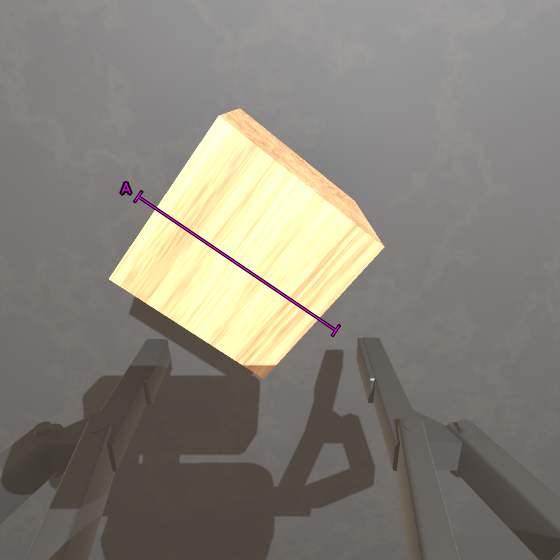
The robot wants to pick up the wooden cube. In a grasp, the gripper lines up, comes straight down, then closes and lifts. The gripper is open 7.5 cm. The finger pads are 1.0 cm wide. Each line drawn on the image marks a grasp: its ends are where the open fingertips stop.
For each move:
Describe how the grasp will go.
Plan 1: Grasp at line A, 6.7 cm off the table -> The fingers miss it, and close on air.
